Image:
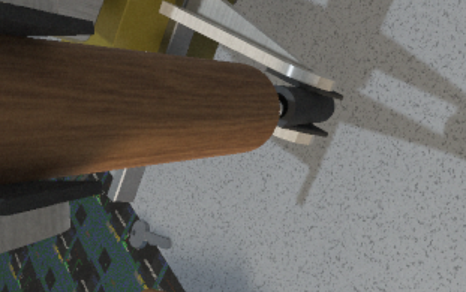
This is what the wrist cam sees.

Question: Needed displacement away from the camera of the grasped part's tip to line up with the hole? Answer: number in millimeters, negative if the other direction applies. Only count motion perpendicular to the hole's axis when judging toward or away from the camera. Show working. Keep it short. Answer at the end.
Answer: Tip at (272,108), hole at (275,105)
Gap along the axis ≈ 2.7 mm
Pushed straight in, it lands at (276,108)
Its miss has a component of 0.7 px towards the camera
Scale that way ≈ 3.49 px/mm
Offset = 0.7 / 3.49 = 0.2 mm
Final answer: 0.2
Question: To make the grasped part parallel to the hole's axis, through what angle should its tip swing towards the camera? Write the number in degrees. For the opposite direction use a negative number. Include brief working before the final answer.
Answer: If it were straight, the grasped part would be seen about 21° from end-on
It's seen about 21° from end-on
Its rear end leans 21 - 21 = 0°
Final answer: 0
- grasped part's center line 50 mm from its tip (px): (175,108)
